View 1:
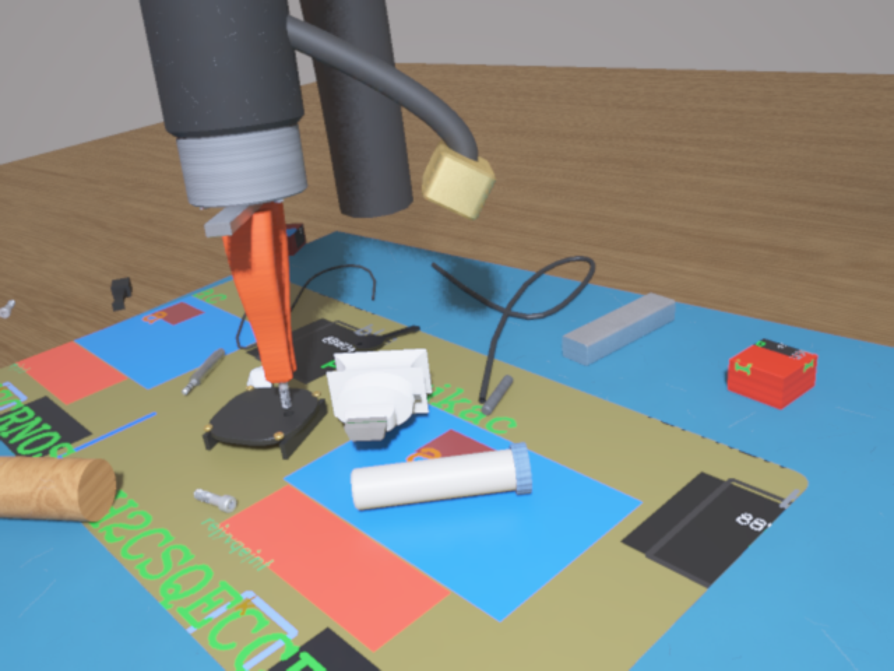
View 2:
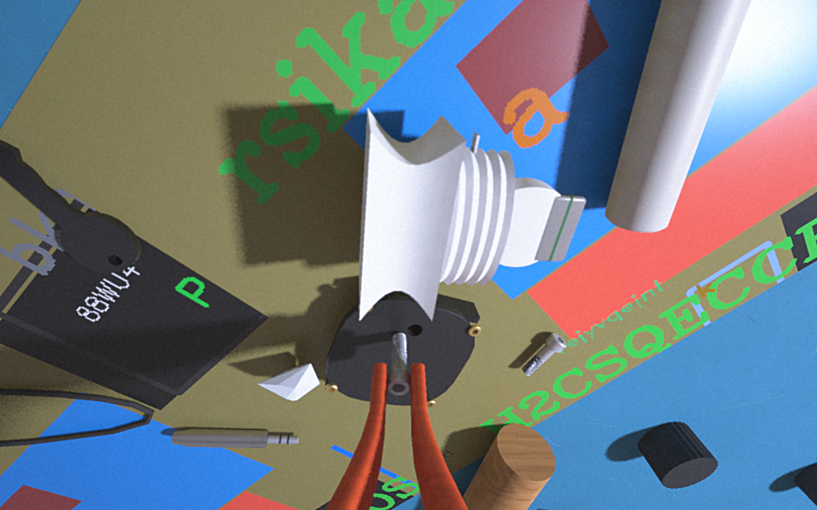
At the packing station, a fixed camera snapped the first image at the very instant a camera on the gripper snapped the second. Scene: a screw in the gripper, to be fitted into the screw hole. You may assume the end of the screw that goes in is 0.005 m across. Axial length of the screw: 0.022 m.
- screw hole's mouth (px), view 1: (288, 413)
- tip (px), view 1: (287, 405)
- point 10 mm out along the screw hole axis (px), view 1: (285, 397)
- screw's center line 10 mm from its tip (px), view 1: (284, 388)
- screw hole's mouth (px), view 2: (414, 330)
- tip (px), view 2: (399, 337)
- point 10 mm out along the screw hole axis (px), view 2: (418, 350)
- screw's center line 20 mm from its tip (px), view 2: (398, 382)
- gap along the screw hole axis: 1.5 mm
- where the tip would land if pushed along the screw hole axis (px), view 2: (398, 334)
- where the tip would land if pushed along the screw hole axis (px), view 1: (287, 408)

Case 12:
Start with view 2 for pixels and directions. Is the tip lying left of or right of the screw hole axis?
left

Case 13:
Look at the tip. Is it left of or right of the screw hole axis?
left

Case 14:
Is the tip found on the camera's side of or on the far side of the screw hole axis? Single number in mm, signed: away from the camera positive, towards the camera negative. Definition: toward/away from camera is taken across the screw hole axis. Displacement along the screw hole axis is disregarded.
0.7

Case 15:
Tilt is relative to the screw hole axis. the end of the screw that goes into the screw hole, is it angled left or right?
right

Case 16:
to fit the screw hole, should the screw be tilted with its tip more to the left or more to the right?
left

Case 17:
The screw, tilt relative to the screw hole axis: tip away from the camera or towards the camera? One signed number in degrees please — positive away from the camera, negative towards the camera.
1

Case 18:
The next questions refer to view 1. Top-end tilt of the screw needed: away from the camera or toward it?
The top end needs tilting 6° toward the camera.
